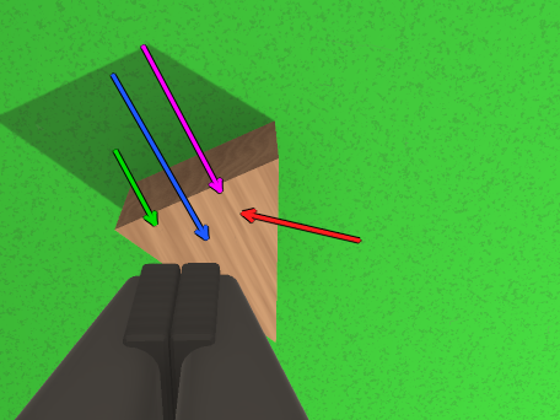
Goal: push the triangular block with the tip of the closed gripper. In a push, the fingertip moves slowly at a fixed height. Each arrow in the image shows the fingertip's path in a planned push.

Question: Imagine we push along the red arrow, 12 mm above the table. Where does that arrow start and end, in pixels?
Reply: From (358, 240) to (243, 213)

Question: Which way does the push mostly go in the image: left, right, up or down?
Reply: left

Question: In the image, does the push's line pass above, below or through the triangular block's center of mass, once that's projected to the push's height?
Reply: Through it

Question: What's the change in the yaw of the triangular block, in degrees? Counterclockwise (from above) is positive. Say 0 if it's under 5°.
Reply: 0
